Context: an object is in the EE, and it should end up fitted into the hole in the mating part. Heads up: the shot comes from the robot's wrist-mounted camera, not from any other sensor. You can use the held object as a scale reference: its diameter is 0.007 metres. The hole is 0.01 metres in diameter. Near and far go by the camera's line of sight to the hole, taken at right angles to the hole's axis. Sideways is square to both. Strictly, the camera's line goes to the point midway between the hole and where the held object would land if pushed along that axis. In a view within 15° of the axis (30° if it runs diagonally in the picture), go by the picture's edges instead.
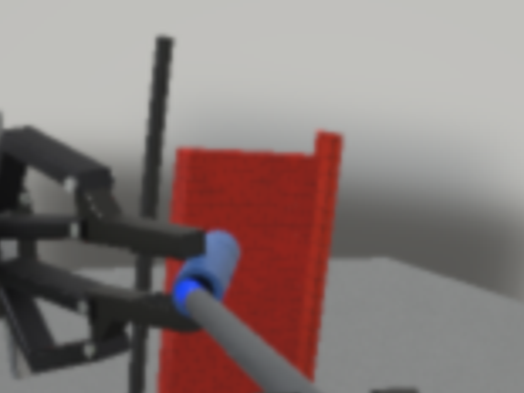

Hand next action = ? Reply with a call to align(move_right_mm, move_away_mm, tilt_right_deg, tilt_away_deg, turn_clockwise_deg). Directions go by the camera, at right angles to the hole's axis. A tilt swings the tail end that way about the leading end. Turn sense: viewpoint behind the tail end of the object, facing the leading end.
align(2.5, 2.9, -17, 12, 0)

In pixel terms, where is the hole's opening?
(197, 293)

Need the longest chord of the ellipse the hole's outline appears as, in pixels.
35

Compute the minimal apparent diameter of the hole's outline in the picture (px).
34

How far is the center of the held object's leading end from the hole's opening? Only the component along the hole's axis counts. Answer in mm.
Unclear from this far: probably 0 to 19 mm. A closer look would help.

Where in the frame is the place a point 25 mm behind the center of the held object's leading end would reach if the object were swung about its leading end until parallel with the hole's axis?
(172, 319)

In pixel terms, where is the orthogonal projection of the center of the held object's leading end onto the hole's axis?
(190, 305)

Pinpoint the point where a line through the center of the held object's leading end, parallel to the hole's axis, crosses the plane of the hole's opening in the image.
(194, 280)

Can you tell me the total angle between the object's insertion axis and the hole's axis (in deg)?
21
